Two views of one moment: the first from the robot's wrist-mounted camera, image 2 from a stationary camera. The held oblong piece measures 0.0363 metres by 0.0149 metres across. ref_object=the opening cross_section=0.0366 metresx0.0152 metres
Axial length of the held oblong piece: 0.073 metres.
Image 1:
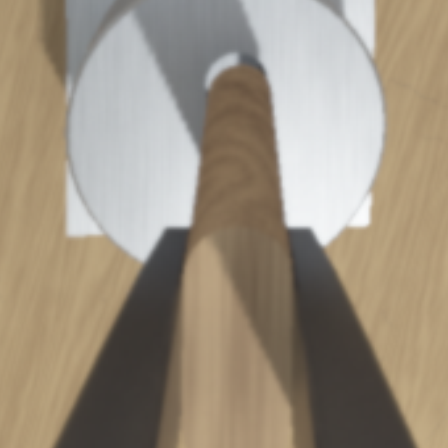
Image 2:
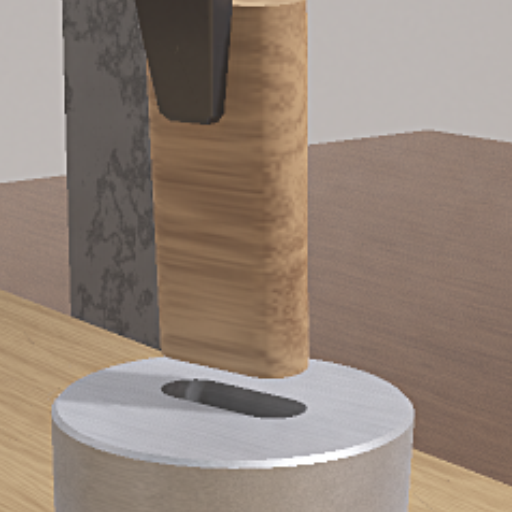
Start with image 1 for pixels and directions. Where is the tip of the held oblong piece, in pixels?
[239, 141]
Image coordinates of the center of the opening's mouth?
[236, 126]
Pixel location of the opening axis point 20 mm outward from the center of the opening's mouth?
[242, 161]
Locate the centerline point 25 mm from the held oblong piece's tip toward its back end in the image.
[239, 191]
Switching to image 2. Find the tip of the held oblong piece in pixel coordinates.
[233, 358]
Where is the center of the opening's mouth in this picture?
[232, 398]
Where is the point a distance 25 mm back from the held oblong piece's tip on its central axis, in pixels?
[229, 244]
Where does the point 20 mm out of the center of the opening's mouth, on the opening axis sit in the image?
[233, 308]
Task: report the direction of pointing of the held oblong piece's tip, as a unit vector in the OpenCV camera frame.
[0.06, 0.88, 0.46]
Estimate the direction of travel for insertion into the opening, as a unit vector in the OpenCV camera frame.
[0.02, 0.91, 0.42]
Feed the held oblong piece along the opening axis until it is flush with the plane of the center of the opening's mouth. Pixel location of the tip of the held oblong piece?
[232, 397]
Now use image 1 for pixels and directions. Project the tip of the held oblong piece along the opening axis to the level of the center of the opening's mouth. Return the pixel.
[237, 126]
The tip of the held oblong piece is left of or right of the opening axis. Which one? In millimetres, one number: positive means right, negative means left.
0.1
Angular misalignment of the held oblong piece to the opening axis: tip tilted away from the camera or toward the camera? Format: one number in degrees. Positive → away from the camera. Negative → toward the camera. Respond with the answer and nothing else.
1
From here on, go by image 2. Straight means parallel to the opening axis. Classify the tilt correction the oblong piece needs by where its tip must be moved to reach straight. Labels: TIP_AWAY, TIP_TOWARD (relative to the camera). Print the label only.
TIP_TOWARD
